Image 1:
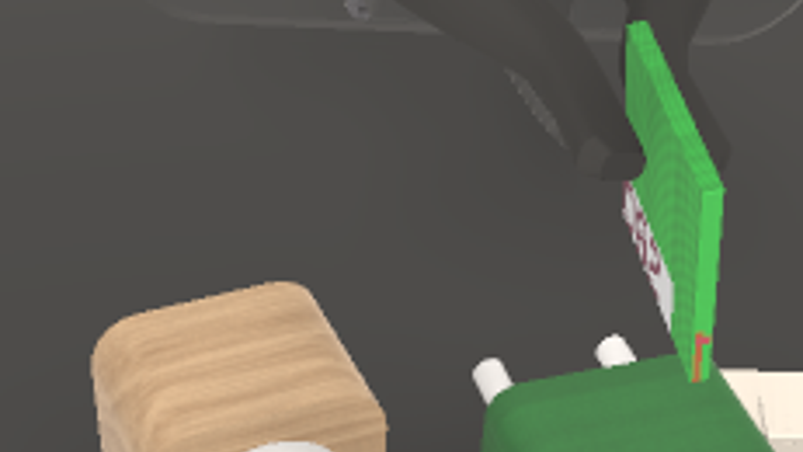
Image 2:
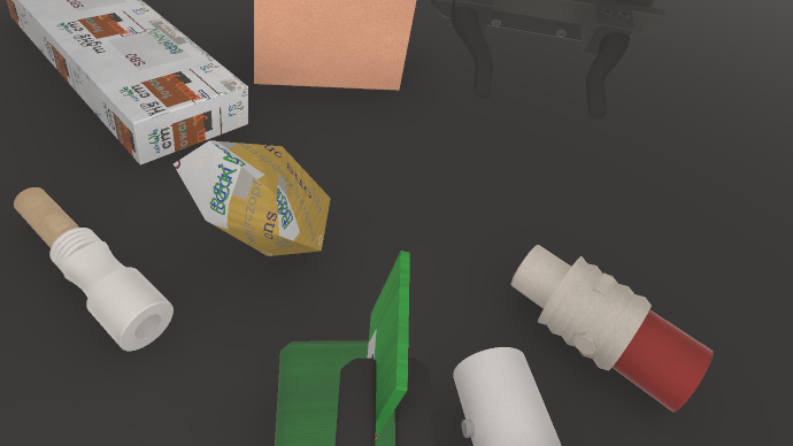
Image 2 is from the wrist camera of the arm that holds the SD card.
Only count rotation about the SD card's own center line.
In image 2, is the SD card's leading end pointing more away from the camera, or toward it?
away
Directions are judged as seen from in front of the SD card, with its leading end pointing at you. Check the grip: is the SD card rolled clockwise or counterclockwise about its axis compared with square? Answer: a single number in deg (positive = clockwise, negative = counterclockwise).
-17
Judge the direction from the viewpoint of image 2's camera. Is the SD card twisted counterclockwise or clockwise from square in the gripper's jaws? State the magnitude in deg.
17° clockwise
